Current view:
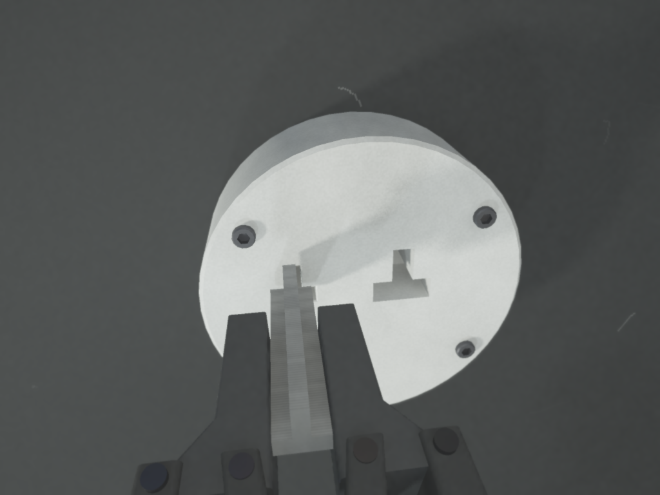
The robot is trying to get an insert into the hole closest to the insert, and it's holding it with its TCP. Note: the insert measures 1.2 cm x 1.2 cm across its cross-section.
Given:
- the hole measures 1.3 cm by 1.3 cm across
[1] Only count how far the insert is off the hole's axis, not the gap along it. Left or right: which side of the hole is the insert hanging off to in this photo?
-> left
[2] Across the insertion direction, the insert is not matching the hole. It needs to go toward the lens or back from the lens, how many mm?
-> Back from the lens, 2.9 mm.
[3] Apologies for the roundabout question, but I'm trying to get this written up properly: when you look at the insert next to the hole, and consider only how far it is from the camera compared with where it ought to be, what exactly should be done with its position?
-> Move it farther from the camera
